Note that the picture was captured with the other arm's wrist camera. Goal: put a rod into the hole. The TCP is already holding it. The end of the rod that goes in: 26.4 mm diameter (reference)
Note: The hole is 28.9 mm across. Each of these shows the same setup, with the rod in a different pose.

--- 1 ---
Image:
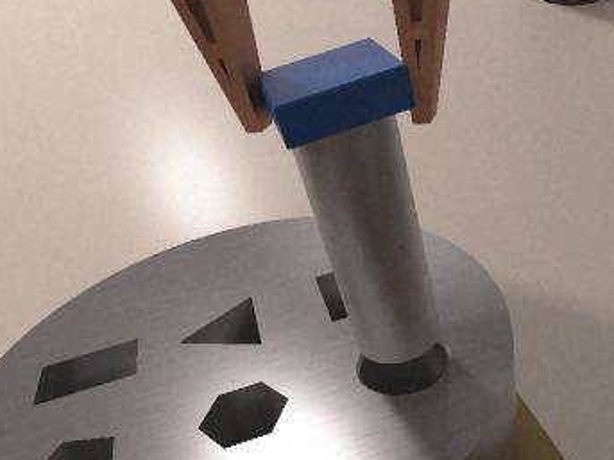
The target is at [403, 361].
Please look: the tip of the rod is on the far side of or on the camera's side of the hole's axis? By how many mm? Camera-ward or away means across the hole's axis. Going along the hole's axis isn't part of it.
0.5 mm to the far side
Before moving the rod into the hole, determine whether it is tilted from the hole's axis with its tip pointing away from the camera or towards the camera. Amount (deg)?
1.2 degrees away

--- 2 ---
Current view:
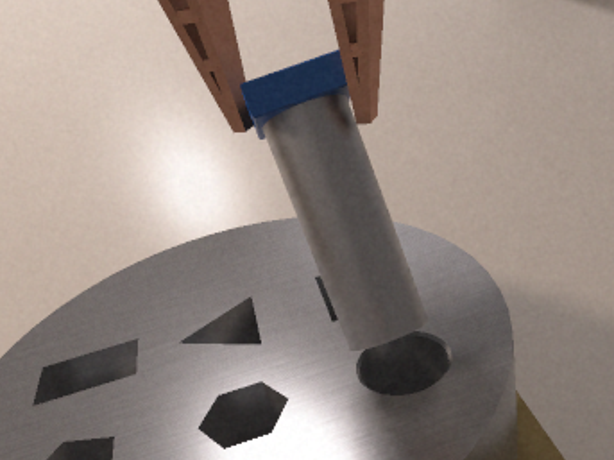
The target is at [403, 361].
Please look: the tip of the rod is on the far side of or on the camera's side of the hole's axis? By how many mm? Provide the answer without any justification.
3.1 mm to the far side
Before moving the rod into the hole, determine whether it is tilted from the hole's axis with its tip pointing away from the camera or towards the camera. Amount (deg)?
28.3 degrees towards

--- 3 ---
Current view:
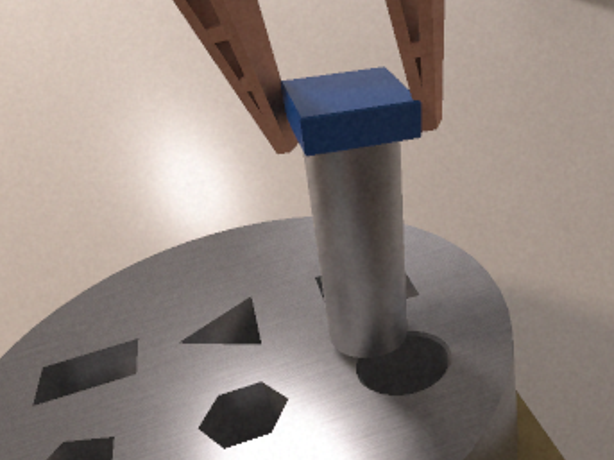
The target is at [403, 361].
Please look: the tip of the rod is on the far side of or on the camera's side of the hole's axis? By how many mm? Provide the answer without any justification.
17.0 mm to the far side
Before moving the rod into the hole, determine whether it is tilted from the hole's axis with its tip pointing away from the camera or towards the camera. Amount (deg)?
2.4 degrees away

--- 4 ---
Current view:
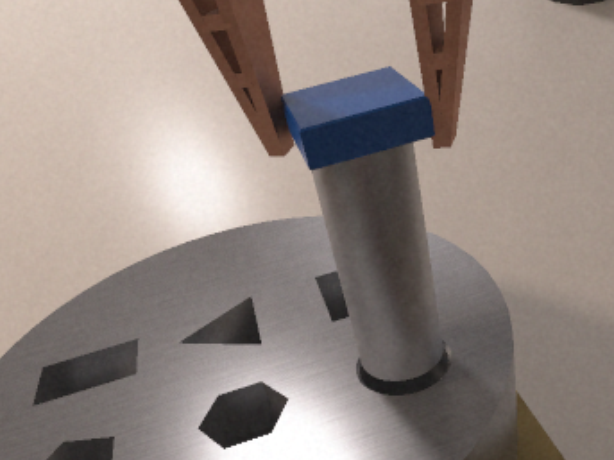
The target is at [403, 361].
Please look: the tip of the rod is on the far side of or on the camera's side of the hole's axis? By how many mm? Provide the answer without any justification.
0.0 mm
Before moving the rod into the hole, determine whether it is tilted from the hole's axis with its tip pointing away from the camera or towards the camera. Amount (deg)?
0.0 degrees

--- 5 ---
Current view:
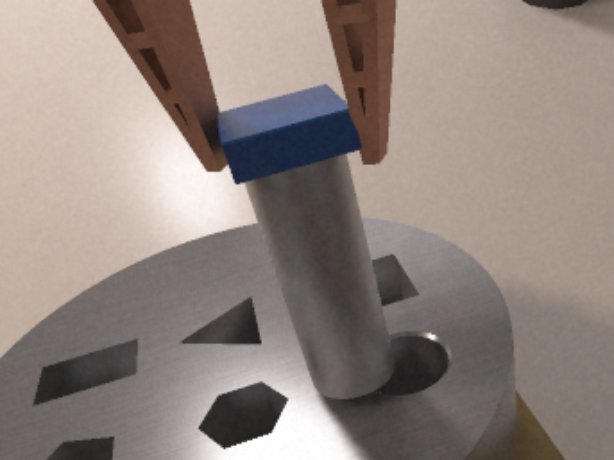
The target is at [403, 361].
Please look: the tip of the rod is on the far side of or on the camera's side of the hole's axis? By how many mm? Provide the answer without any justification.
2.8 mm to the camera's side
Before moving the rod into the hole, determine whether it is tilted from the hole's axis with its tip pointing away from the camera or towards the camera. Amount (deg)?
3.1 degrees towards

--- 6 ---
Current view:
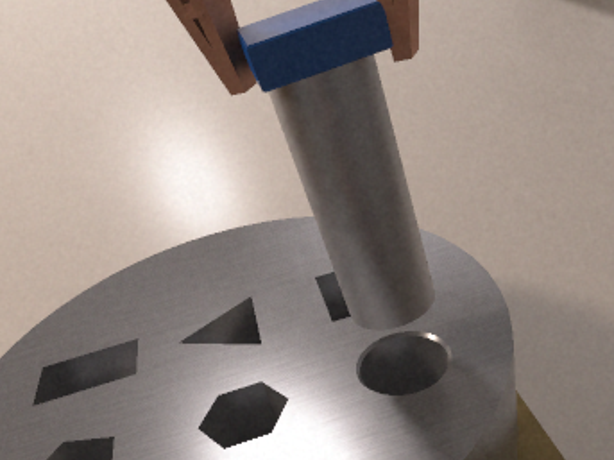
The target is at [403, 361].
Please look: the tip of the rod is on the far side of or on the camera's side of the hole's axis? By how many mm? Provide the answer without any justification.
2.5 mm to the far side
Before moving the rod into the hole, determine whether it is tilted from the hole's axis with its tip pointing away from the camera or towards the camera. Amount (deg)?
1.8 degrees towards

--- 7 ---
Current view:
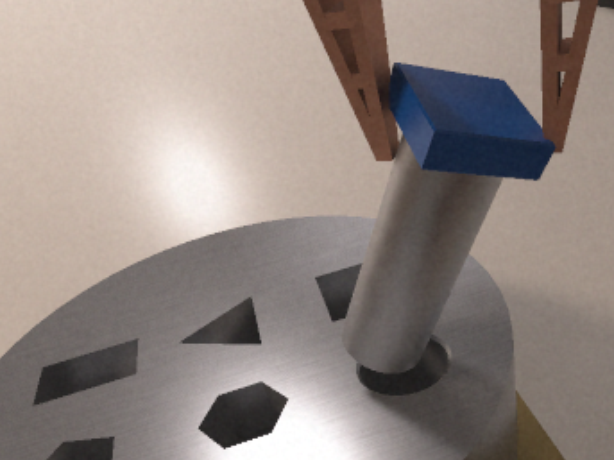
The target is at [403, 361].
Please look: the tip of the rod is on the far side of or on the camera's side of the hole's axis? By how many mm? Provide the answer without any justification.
2.4 mm to the far side
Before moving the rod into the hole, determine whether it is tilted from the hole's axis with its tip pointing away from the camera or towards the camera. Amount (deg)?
10.9 degrees away

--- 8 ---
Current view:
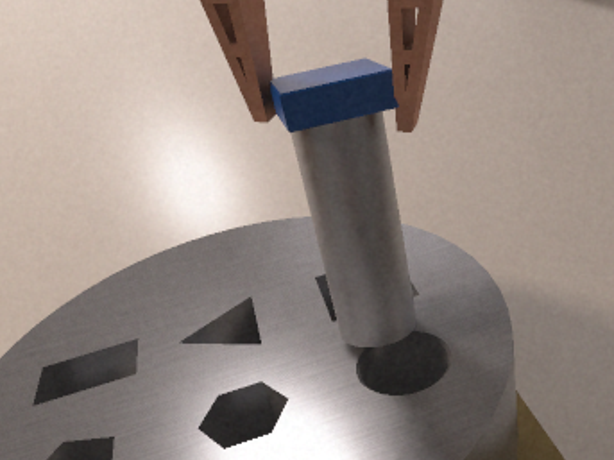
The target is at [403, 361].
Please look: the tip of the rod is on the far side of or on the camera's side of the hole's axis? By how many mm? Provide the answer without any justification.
17.3 mm to the far side
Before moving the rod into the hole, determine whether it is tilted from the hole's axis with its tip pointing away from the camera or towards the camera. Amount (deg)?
6.2 degrees towards
